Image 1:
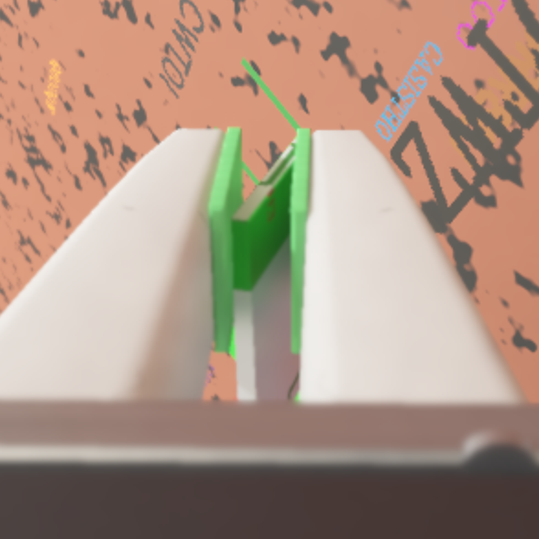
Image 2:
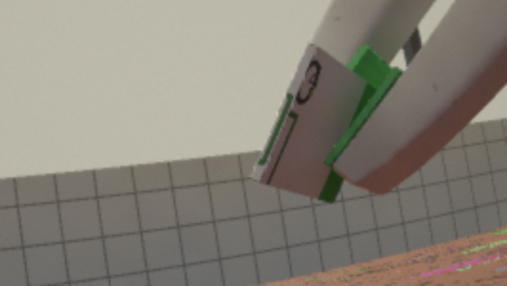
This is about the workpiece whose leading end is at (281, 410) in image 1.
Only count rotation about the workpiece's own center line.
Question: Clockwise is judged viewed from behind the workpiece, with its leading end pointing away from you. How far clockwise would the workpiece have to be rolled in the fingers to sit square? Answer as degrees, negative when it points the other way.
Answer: -15
